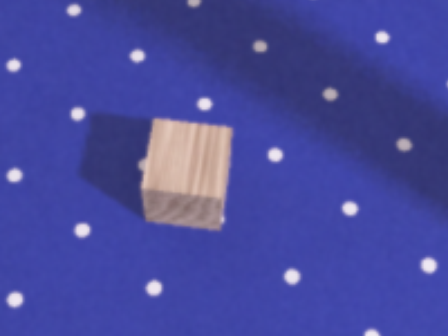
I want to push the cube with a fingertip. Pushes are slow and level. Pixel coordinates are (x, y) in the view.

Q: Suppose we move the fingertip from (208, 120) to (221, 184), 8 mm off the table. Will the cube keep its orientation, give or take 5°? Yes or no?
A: No

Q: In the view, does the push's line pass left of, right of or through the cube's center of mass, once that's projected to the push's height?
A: Right of it
